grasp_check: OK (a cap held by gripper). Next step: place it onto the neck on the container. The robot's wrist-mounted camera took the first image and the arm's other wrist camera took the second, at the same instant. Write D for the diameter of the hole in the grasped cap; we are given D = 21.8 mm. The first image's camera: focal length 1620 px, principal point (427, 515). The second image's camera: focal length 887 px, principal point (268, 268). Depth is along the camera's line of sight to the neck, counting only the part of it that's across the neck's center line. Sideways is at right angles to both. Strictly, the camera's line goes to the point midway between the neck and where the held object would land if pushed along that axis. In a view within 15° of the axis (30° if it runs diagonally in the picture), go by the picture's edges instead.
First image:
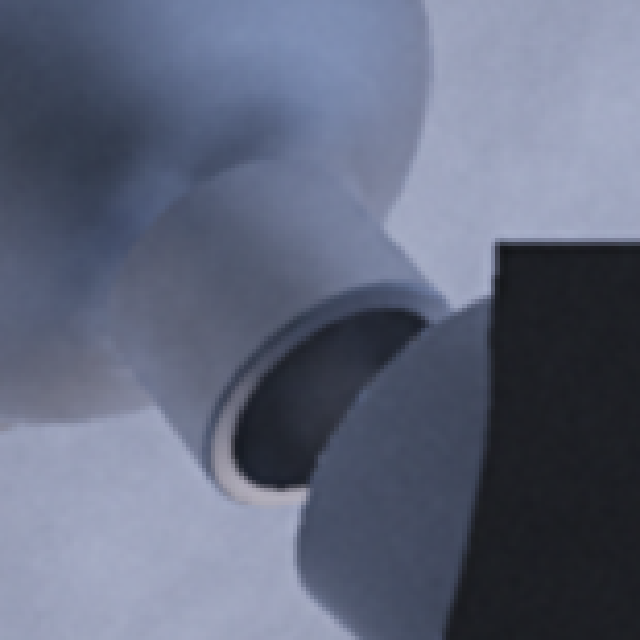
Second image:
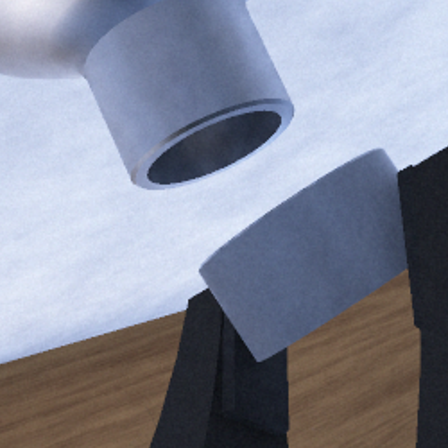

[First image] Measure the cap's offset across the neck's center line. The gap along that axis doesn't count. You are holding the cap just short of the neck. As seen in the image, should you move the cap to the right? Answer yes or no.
No
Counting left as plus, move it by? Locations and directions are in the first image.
3.0 mm
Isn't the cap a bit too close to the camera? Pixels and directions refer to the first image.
Yes
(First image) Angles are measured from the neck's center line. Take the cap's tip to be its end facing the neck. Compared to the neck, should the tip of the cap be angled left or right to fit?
Right.
